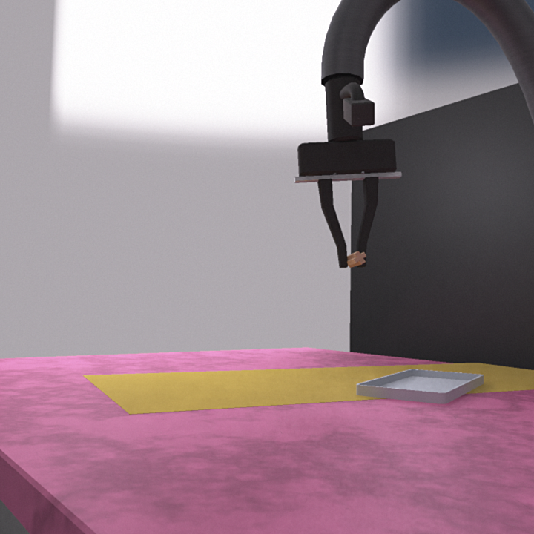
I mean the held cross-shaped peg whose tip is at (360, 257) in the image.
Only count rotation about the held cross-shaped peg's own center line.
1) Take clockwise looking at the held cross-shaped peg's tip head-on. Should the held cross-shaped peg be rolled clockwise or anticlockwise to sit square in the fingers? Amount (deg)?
31 deg clockwise
